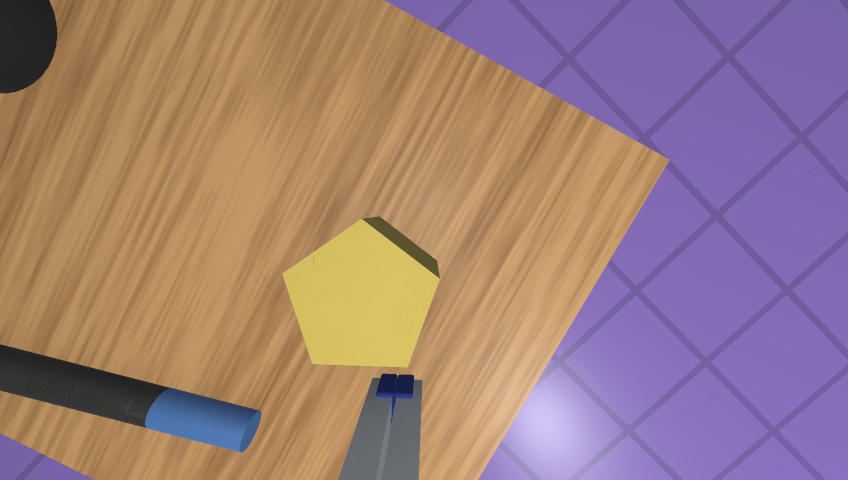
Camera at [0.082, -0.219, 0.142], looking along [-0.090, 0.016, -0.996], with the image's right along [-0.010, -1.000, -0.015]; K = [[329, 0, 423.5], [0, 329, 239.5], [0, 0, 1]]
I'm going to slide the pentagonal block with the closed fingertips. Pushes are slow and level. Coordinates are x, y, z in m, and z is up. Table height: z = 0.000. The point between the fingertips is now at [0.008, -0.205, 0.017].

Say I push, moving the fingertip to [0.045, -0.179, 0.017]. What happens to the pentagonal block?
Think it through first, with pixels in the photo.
The push goes from [397, 398] to [327, 307].
In the photo, it goes mostly up.
The center of mass is at [370, 287].
The push's line passes left of the center of mass.
Pushing up, left of the center of mass, turns it clockwise.
Answer: It slides, and turns clockwise by about 30° (seen from above).

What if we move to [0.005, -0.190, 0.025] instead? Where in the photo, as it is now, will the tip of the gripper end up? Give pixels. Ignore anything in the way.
[355, 417]
